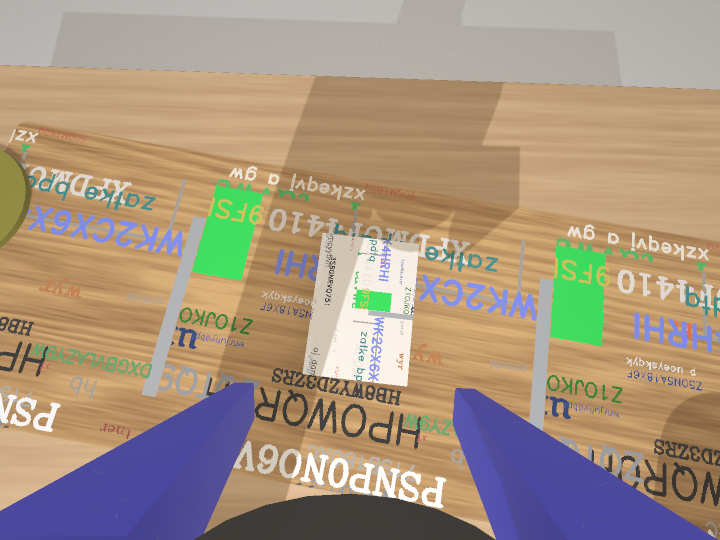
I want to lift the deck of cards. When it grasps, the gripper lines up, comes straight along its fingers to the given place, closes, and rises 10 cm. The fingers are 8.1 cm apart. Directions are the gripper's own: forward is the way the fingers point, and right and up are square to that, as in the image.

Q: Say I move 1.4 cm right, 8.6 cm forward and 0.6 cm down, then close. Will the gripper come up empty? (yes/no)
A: yes
